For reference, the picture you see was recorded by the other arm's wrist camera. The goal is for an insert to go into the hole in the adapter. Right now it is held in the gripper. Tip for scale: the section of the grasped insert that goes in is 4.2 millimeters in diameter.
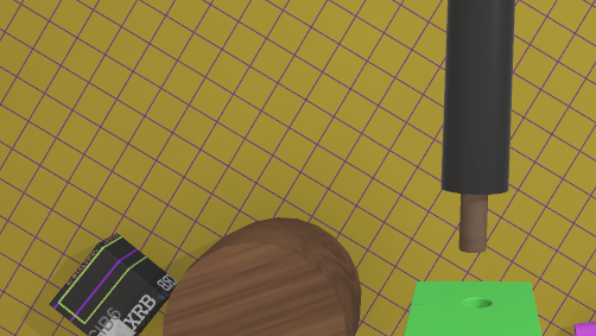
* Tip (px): (472, 249)
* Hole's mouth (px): (477, 302)
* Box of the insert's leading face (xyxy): [458, 246, 486, 253]
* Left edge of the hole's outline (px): (462, 302)
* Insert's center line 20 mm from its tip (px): (477, 118)
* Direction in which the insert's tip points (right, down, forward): [-0.04, 1.00, 0.00]
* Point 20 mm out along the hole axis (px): (478, 170)
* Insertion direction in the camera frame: [-0.01, 1.00, 0.03]
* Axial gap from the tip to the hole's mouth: 7.5 mm
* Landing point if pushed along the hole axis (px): (472, 298)

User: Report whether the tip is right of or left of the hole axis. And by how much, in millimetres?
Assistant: 0.8 mm left

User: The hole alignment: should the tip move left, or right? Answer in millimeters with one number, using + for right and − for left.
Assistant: 0.8

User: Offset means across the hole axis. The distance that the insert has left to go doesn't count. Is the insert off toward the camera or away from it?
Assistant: away

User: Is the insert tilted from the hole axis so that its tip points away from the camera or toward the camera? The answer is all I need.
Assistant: Toward

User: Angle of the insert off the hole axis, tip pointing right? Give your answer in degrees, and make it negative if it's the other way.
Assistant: -2

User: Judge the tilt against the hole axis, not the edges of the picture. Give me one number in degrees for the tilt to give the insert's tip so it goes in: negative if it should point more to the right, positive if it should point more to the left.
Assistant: -2°
